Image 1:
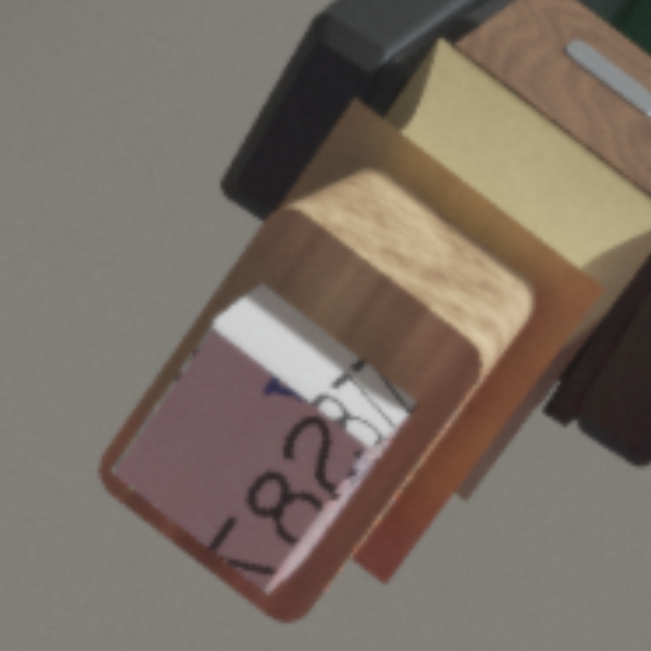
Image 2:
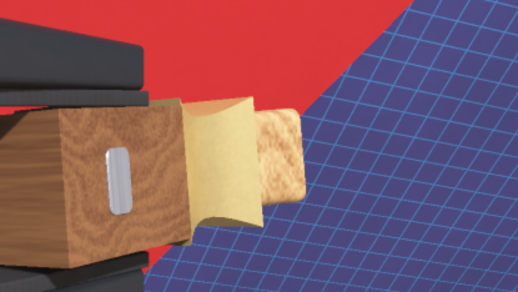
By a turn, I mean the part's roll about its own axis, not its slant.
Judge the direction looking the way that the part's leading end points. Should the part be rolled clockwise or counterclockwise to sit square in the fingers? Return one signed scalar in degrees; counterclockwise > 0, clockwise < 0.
-5
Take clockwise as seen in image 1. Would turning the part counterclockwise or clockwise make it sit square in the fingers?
counterclockwise
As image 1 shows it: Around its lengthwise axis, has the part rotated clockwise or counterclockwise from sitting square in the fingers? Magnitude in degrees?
5 degrees clockwise
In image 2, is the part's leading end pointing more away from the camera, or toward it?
away
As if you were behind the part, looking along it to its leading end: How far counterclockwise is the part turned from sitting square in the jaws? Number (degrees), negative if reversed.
5
